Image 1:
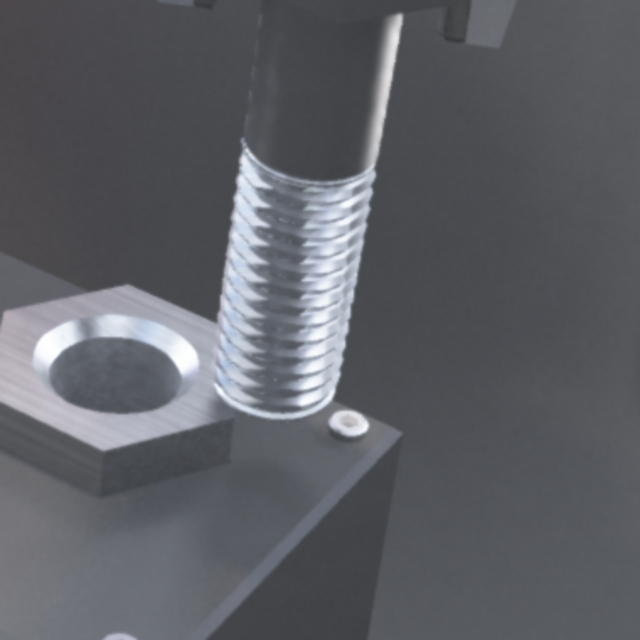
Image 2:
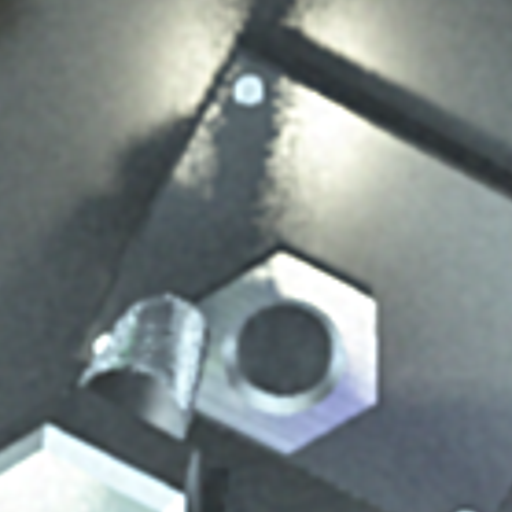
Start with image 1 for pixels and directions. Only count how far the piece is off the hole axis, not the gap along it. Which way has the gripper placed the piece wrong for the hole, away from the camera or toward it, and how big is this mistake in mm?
Toward the camera, 4 mm.
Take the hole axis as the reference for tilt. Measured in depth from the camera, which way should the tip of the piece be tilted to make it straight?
Toward the camera
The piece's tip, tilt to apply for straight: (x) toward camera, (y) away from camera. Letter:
x
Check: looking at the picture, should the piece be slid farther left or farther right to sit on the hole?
Farther left
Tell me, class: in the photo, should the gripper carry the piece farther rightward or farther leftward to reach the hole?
It should carry it farther leftward.
